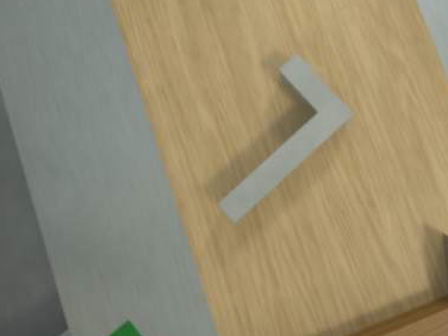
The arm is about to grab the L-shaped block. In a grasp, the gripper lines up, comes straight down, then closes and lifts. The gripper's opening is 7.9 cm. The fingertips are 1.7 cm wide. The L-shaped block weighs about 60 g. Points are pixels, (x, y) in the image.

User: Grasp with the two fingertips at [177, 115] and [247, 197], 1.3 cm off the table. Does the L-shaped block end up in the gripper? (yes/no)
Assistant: no
